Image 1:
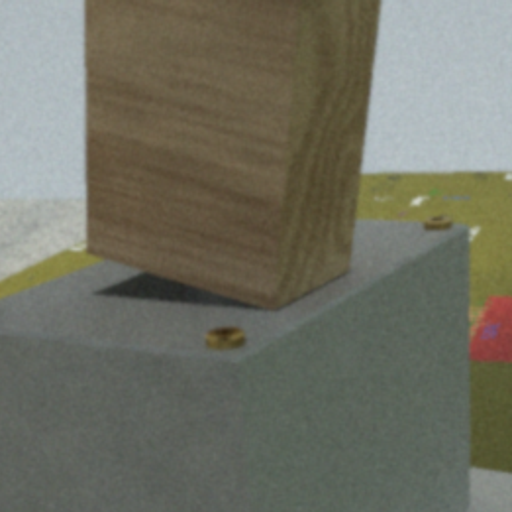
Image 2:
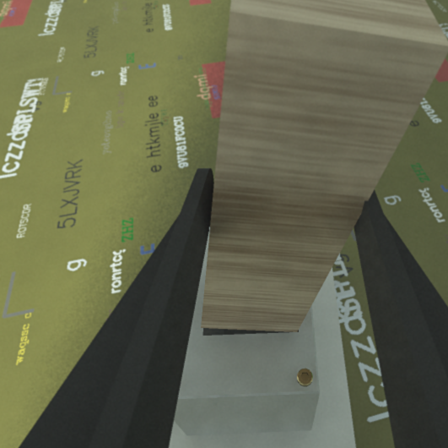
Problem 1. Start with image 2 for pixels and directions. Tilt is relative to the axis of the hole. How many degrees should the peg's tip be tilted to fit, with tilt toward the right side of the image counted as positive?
10°
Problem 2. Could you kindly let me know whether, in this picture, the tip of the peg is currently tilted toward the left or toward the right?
The tip is tilted toward the left.
